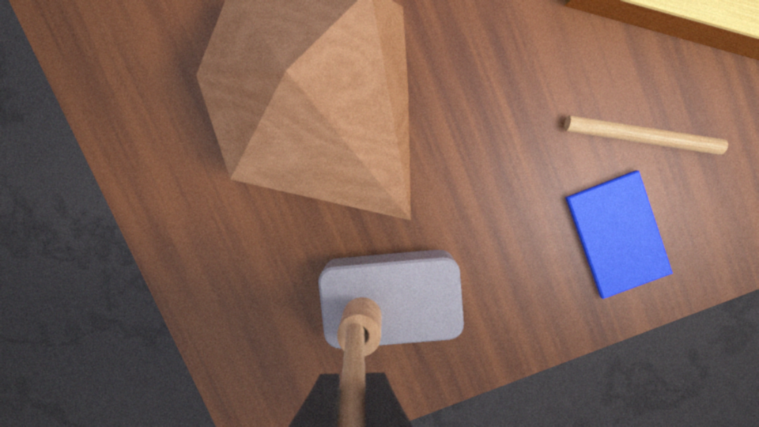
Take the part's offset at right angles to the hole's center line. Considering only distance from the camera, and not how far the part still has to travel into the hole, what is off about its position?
It is too close to the camera

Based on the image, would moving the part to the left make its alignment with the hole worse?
Yes

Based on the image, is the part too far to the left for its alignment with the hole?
Yes

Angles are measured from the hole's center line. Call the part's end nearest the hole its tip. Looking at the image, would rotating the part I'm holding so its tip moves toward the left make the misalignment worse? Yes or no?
Yes

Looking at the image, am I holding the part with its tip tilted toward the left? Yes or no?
Yes

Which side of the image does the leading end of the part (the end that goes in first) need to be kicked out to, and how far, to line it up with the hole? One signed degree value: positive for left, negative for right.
-3°
